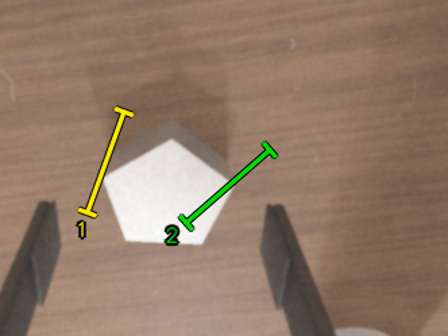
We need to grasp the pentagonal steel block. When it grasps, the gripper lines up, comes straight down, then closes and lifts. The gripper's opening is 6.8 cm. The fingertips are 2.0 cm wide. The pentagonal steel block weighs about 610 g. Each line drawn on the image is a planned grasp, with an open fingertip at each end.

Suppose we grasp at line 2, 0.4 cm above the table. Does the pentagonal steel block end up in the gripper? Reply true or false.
false
